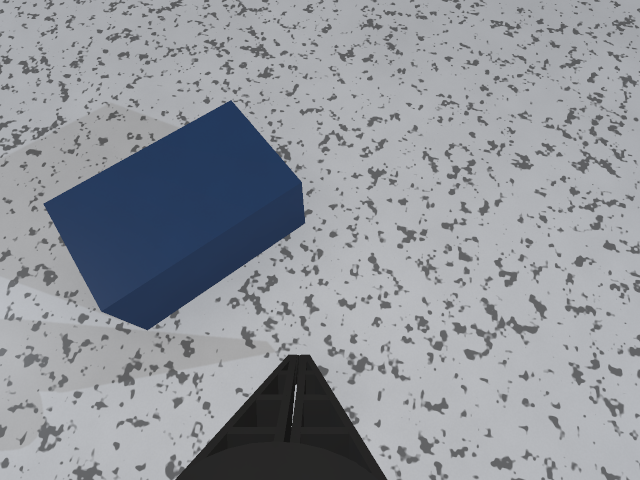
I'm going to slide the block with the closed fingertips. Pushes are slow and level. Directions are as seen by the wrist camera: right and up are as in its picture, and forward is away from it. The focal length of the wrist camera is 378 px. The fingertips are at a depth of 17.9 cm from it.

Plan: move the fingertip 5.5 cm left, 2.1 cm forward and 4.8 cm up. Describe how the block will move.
It slides, and turns clockwise by about 10° (seen from above).
